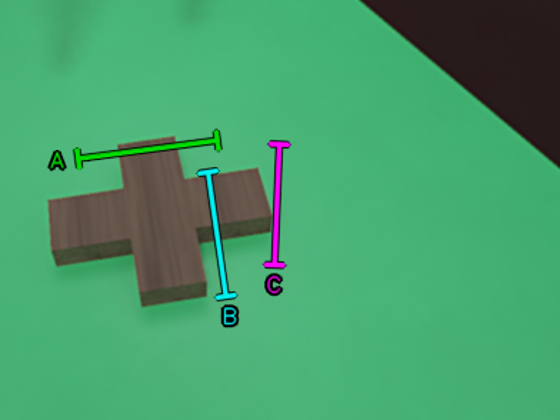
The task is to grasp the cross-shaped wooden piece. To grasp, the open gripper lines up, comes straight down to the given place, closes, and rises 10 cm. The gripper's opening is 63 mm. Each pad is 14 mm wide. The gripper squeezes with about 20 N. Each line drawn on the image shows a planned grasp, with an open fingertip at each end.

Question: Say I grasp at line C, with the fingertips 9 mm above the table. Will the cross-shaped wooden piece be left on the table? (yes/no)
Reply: yes
